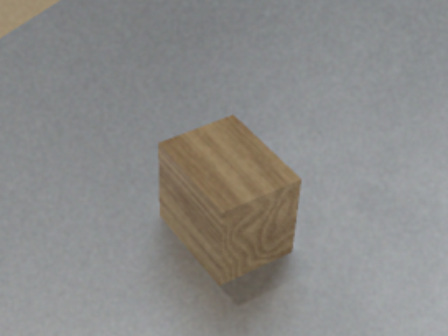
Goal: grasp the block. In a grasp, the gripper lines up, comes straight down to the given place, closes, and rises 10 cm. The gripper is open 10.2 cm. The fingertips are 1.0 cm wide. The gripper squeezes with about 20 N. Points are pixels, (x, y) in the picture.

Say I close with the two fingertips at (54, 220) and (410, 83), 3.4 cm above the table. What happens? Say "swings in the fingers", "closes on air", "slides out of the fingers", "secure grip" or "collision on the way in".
closes on air
